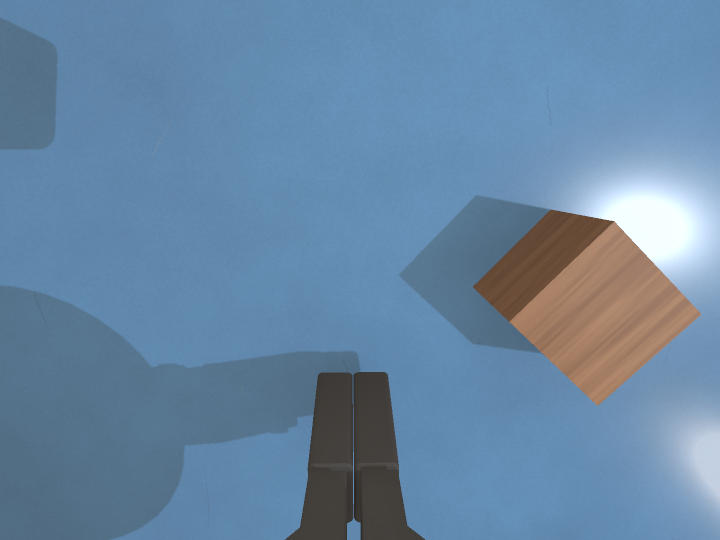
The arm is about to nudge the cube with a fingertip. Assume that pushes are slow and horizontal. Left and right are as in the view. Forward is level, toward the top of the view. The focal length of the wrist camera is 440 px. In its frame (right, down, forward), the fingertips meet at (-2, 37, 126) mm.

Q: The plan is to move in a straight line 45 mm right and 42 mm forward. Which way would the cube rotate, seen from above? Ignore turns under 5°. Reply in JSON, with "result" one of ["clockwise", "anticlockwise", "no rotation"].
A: {"result": "clockwise"}
